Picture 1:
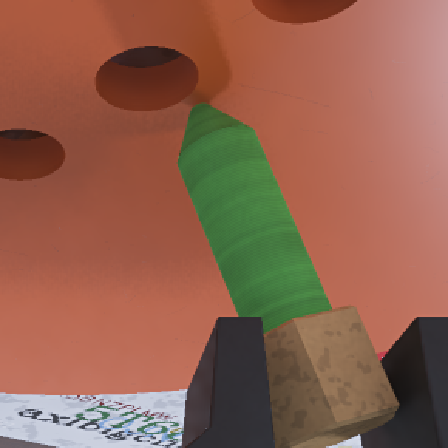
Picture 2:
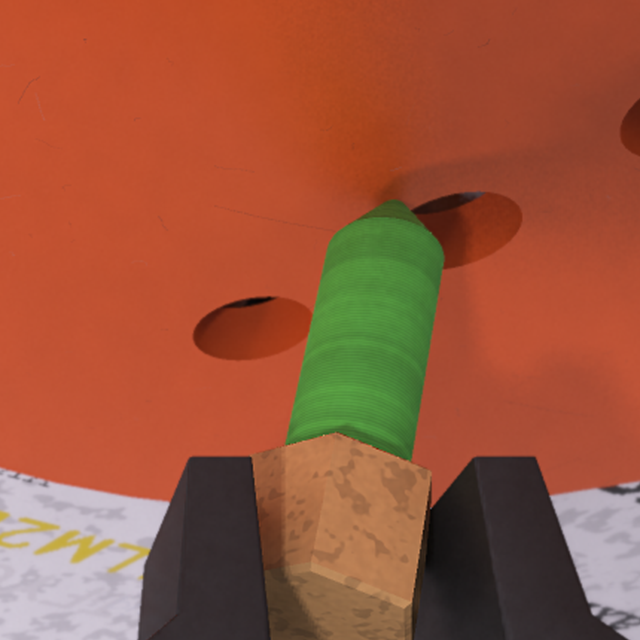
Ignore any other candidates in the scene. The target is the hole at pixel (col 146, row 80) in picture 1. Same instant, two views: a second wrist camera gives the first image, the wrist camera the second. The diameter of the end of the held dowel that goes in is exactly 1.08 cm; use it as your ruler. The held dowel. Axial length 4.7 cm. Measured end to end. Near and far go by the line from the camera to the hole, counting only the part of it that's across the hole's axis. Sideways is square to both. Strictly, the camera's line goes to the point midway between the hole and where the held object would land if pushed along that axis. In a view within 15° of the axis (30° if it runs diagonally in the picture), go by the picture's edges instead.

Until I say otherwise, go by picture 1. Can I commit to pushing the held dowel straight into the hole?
No. Swing the held dowel's rear end 17.4 degrees to the left and 7.9 degrees toward the viewer, pivoting on its tip. Shift the held dowel 0.7 cm to the left and 0.6 cm toward the viewer. Then guide it straight in.
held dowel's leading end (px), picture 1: (198, 107)
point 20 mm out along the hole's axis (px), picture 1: (151, 215)
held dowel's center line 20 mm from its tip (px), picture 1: (253, 238)
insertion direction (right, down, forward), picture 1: [0.02, -0.92, 0.38]
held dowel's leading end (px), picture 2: (393, 208)
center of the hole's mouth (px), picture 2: (452, 232)
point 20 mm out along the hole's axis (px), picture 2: (489, 404)
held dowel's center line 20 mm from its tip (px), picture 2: (363, 366)
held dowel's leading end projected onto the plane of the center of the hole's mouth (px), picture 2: (392, 203)
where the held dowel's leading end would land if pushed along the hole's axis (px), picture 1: (198, 104)
